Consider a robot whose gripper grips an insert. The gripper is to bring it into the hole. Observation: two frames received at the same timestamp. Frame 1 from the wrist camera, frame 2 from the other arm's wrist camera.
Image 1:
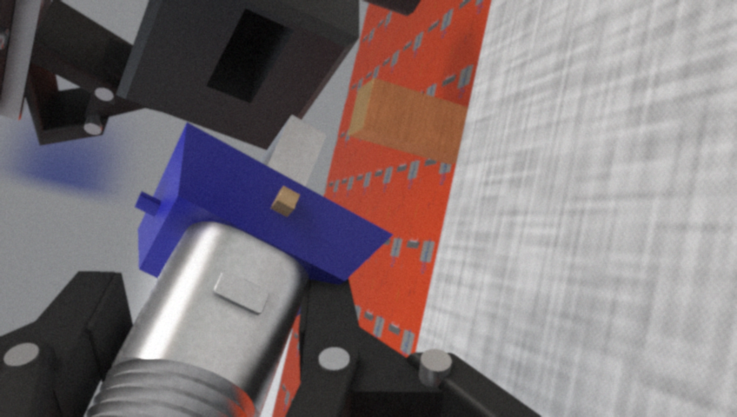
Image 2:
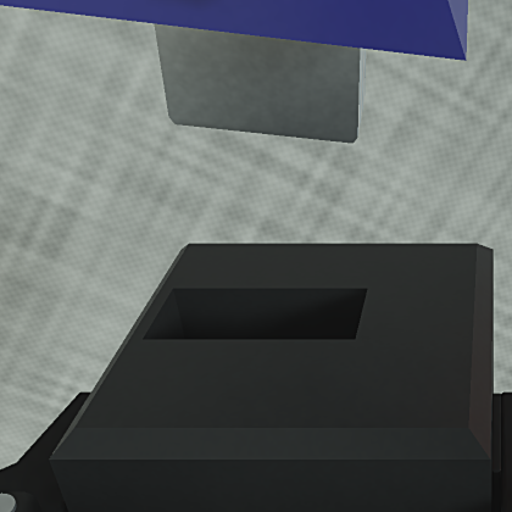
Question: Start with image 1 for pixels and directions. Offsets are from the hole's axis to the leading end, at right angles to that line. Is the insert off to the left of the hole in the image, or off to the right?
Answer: It's off to the right.
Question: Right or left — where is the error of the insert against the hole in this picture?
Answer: Right
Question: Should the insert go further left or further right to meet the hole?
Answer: left
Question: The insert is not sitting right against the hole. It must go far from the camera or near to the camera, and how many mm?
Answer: Near to the camera, by 5.4 mm.
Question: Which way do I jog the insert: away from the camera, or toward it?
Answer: toward
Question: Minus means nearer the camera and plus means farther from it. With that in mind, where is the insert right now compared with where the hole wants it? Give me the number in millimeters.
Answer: +5.4 mm
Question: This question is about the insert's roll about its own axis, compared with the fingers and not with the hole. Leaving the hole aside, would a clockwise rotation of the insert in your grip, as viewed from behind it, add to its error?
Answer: Yes
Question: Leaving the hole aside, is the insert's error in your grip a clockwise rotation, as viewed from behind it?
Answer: Yes
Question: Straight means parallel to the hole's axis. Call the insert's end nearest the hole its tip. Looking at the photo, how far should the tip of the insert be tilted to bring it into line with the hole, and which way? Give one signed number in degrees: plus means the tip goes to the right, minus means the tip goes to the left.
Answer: -15°
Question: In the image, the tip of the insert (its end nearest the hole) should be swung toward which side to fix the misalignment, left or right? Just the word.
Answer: left
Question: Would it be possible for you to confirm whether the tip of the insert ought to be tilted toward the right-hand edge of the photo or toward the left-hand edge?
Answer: It ought to be tilted toward the left-hand edge.
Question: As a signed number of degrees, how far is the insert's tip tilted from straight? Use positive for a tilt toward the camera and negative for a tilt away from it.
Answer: +4°
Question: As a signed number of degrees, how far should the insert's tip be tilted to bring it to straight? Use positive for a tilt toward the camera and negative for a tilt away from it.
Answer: -4°
